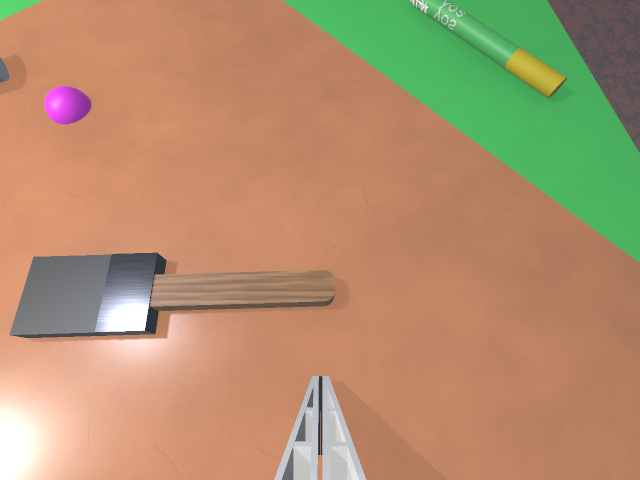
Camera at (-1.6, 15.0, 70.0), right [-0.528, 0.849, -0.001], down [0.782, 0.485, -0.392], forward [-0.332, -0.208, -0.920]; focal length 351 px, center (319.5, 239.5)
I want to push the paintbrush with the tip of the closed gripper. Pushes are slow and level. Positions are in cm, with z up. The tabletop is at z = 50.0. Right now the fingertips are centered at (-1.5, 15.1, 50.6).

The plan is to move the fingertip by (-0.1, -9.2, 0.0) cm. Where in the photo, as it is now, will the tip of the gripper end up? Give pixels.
(182, 296)

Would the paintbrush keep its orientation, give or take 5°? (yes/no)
no
